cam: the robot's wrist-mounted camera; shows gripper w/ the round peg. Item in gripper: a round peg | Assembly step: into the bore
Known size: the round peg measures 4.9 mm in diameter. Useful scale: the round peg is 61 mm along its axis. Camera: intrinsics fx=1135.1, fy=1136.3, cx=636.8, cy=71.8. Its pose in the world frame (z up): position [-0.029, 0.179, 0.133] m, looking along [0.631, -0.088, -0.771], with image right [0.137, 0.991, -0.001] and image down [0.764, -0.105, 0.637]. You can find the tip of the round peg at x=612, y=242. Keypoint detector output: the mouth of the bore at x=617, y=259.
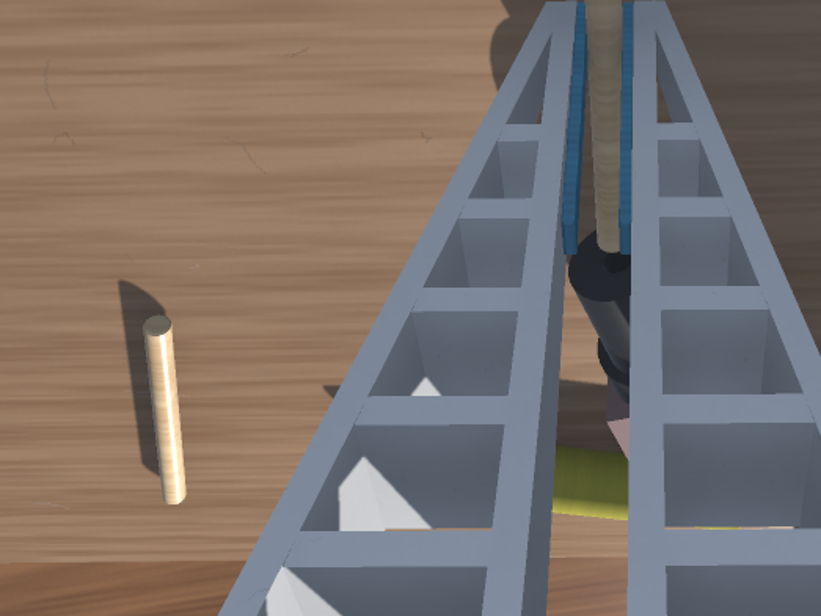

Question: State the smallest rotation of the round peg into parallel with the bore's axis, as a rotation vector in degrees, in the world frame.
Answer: [0, 0, 16]

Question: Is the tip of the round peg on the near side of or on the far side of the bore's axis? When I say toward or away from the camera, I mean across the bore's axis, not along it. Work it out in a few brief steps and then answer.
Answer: Leading end at x=612, y=242, bore at x=617, y=259
Gap along the axis ≈ 7.5 mm
Pushed straight in, it lands at x=627, y=272
Its miss has a component of 16.2 px to the near side
Scale that way ≈ 4.42 px/mm
Offset = 16.2 / 4.42 = 3.7 mm
Final answer: Near side

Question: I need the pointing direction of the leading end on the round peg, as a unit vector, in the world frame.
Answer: [0.99, -0.12, 0.01]

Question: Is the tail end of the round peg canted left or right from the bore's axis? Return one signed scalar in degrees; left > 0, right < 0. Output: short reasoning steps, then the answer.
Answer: Leading end at x=612, y=242
30 mm back along its center line: x=607, y=99
If it were straight, that would be at x=548, y=107
The difference has a component of 56.4 px right
At about 7.01 px/mm, that's 56.4 / 7.01 = 8.0 mm
Its tail end leans asin(8.0 / 30) = 15° that way, so its leading end points left
Final answer: -15

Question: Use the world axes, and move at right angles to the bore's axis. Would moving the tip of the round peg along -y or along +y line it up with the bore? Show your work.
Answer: Move right ≈ -0.5 mm, along [-0.15, 0.93, -0.34]
Move to the far side ≈ 3.7 mm, along [0.06, -0.34, -0.94]
y: -0.5 × 0.93 + 3.7 × -0.34 = -1.7 mm
Final answer: -y
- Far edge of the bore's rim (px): x=612, y=248
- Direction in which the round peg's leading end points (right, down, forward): [0.01, 0.77, 0.63]
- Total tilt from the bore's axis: 16°
